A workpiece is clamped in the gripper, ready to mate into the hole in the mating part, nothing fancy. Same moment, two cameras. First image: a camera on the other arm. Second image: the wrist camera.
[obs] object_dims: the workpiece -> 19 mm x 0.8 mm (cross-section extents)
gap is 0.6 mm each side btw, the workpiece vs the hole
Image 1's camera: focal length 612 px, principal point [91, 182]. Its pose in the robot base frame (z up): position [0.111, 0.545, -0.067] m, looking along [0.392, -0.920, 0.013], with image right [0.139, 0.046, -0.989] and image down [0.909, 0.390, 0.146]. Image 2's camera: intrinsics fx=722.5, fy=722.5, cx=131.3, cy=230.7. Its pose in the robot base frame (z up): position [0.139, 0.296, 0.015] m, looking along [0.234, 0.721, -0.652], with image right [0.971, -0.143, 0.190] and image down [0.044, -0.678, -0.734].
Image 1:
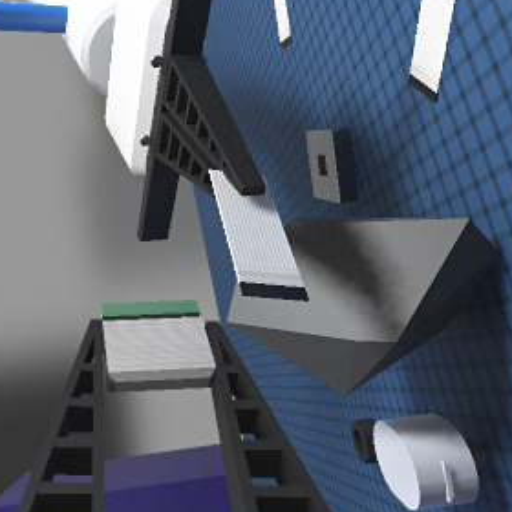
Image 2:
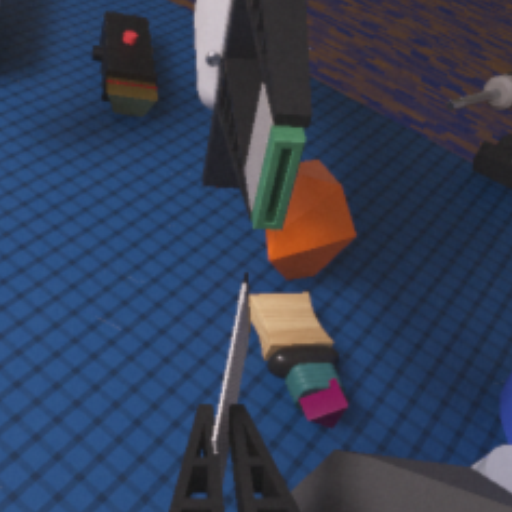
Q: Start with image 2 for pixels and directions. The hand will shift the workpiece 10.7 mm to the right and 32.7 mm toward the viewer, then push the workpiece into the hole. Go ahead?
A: Not yet. Swing the workpiece's tail end 12.2 degrees to the right and 3.4 degrees away from the viewer, pivoting on its tip. Twist it 11.5 degrees clockwise, as seen from its tail end. Then make that move, and slide it straight in.

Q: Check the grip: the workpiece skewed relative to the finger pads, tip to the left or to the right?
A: right

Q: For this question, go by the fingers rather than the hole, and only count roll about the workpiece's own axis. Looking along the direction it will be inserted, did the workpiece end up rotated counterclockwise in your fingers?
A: Yes

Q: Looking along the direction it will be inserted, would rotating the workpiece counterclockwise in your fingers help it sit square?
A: No

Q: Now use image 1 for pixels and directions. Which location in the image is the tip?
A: [276, 297]

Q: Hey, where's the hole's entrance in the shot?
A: [148, 309]

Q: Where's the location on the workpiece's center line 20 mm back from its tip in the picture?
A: [257, 239]

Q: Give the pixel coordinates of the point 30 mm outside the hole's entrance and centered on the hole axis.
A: [134, 239]

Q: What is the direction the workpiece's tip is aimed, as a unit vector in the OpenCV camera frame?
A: [0.05, 0.71, -0.70]

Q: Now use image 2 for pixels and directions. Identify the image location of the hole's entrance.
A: [278, 187]

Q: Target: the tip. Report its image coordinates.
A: [248, 300]

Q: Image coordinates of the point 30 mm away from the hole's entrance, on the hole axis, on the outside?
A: [298, 288]

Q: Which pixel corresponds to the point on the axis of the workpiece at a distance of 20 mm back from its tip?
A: [236, 363]

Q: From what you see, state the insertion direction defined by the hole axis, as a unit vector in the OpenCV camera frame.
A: [0.03, -0.67, 0.75]

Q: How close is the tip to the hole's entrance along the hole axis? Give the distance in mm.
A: 1.4 mm

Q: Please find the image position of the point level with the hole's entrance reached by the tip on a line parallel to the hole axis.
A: [247, 296]

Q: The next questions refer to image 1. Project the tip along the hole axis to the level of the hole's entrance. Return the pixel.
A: [277, 301]
